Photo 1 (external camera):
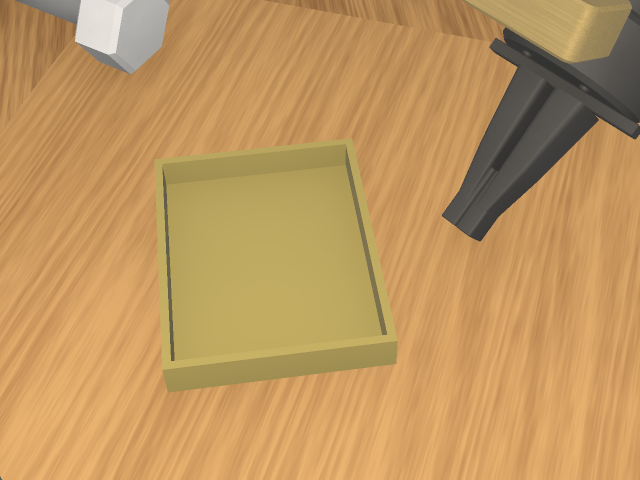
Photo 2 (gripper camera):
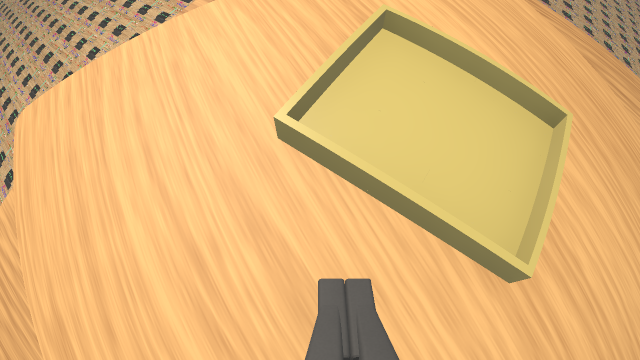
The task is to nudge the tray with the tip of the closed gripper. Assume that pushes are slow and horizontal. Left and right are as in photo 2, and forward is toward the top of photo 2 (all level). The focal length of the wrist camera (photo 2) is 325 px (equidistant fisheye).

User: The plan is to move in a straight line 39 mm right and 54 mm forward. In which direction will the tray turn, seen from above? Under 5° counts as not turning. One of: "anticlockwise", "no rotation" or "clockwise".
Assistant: no rotation

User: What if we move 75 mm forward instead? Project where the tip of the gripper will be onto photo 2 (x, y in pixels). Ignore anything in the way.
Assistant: [339, 122]

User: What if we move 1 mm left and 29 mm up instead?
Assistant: [349, 287]
